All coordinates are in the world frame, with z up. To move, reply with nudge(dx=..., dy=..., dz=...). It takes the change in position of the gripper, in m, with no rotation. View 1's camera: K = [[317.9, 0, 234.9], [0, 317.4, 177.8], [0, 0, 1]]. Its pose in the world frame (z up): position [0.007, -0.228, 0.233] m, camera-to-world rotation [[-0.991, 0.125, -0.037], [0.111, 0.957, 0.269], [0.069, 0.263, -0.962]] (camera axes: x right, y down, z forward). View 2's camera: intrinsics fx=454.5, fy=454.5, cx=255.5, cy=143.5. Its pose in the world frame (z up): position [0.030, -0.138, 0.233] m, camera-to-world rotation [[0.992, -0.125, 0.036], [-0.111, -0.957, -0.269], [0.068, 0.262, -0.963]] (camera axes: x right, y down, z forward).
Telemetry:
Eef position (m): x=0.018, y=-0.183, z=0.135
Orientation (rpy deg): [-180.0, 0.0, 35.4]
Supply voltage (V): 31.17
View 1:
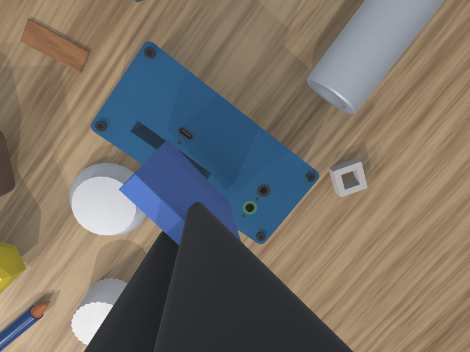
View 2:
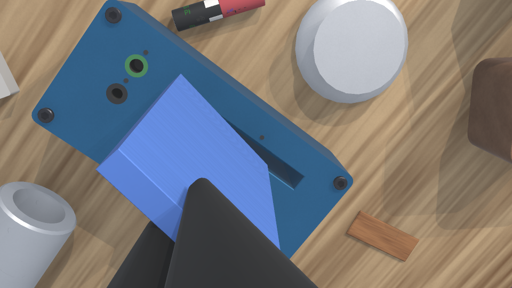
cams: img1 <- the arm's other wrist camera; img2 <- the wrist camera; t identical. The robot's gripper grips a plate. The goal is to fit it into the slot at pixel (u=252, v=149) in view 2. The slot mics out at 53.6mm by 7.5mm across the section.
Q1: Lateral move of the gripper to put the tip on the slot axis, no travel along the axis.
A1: nudge(dx=0.013, dy=-0.014, dz=0.000)
